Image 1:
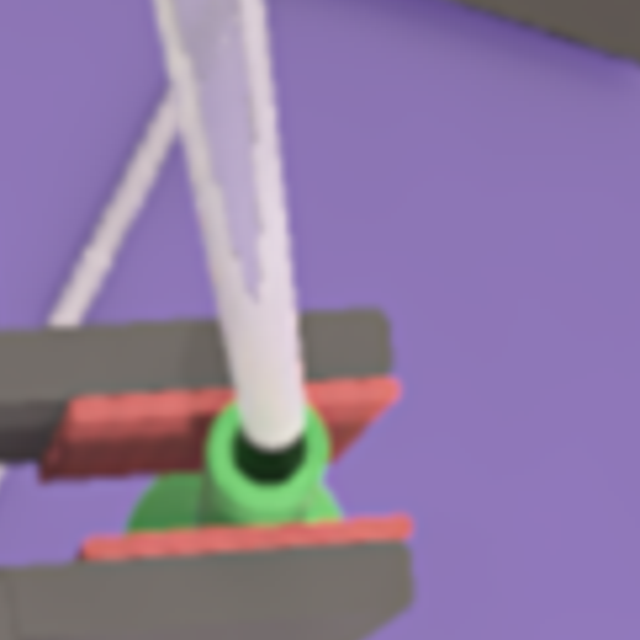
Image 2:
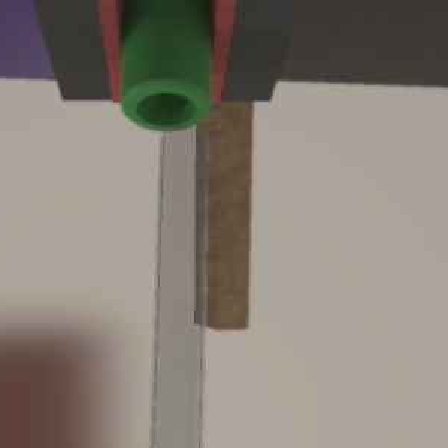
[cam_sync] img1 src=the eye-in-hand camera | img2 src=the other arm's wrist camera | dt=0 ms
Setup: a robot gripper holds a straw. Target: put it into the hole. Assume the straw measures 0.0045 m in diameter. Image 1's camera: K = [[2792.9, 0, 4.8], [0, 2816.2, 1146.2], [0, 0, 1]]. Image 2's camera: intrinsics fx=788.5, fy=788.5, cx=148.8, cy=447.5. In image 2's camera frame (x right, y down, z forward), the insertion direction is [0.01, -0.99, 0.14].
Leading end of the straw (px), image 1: [273, 414]
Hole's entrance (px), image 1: [268, 448]
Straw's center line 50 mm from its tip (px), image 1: [240, 205]
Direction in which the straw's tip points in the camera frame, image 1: [0.13, -0.04, 0.99]
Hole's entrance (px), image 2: [166, 110]
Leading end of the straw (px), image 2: [184, 140]
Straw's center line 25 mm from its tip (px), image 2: [177, 397]
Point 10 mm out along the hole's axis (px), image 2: [164, 212]
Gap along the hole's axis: 0.3 cm
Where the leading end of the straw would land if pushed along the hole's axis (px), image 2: [184, 111]
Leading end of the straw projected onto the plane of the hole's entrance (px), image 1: [270, 424]
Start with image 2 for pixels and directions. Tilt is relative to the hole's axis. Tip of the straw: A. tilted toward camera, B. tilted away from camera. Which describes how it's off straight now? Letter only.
B
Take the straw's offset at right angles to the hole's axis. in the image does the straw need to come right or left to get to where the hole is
left
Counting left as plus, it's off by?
-2 mm
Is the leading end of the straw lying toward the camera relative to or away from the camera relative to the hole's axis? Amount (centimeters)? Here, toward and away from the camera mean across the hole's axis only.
0.0 cm
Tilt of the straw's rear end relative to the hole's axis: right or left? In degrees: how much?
Left, 1°
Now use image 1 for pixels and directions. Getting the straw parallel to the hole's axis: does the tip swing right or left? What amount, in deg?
Left, 6°
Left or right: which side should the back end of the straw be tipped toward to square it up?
Right
